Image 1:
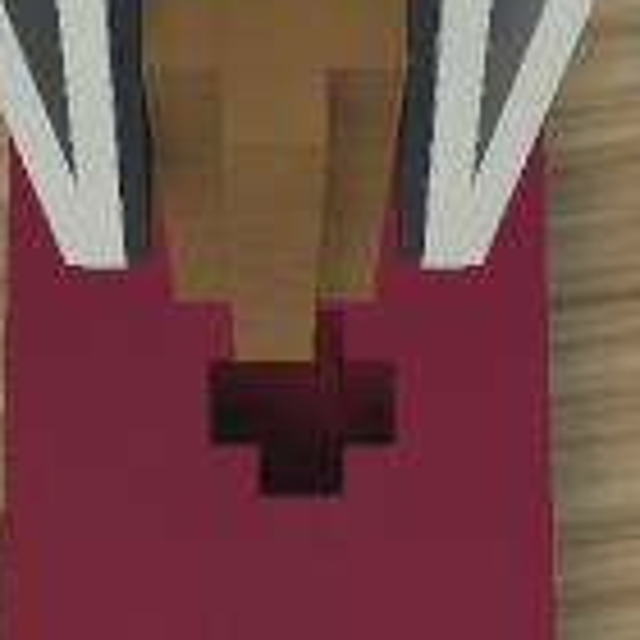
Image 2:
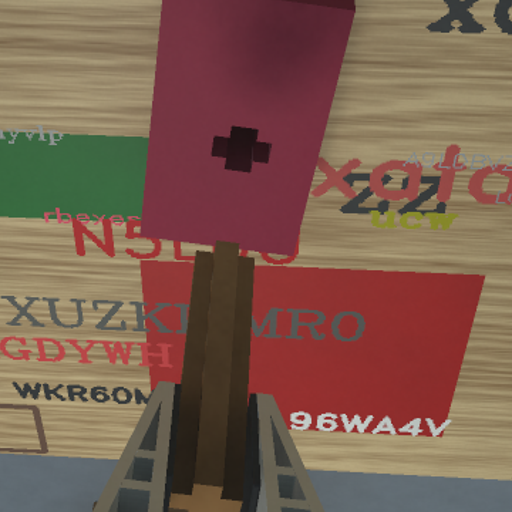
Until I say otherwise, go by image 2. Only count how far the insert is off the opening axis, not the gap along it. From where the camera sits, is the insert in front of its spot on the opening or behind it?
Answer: in front

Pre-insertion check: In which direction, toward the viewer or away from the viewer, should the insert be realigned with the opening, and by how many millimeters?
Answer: Away from the viewer, 2 mm

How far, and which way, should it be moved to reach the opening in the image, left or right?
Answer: 2 mm right

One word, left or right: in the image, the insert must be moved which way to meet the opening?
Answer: right

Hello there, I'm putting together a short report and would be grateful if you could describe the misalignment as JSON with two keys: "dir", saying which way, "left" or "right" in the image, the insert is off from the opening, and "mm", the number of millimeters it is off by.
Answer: {"dir": "left", "mm": 2}
